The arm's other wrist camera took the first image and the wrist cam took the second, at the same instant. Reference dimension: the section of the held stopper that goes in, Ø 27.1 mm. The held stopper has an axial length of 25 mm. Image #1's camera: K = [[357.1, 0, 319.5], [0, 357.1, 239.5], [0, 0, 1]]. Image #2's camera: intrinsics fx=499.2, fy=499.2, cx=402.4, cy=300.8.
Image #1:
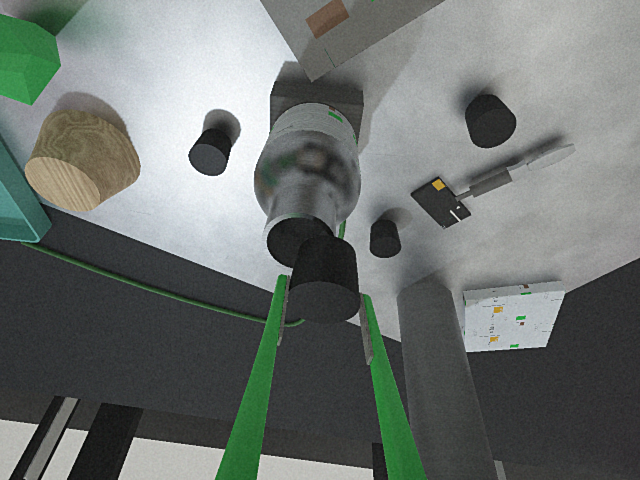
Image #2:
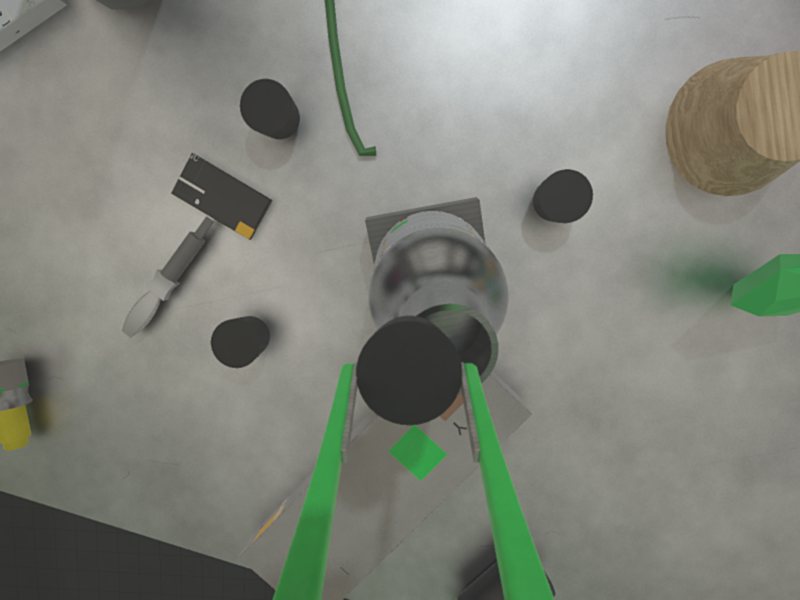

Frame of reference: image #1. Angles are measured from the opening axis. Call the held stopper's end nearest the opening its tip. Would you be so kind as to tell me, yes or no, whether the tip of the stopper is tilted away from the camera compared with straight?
No

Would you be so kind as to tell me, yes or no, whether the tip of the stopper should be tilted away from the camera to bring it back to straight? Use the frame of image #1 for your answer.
Yes

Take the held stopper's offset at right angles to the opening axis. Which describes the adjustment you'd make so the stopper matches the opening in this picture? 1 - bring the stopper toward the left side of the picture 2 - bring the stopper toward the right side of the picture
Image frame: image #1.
1

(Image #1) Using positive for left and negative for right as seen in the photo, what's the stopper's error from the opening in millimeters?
-12.5 mm

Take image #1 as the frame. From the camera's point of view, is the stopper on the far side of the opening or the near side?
The far side
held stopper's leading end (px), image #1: (326, 255)
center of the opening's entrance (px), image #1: (298, 244)
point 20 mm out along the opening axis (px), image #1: (294, 275)
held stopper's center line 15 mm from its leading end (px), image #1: (324, 283)
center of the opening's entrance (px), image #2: (448, 351)
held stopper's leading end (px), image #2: (409, 354)
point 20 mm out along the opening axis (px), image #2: (454, 379)
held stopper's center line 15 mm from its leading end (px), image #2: (409, 365)
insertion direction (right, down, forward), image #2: [0.01, -0.30, 0.95]
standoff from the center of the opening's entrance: 2.6 mm
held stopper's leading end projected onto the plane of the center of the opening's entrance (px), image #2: (409, 350)
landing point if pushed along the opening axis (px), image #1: (327, 251)

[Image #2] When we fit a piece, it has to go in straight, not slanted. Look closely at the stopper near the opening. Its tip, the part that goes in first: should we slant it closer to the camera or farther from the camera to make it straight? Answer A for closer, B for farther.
A
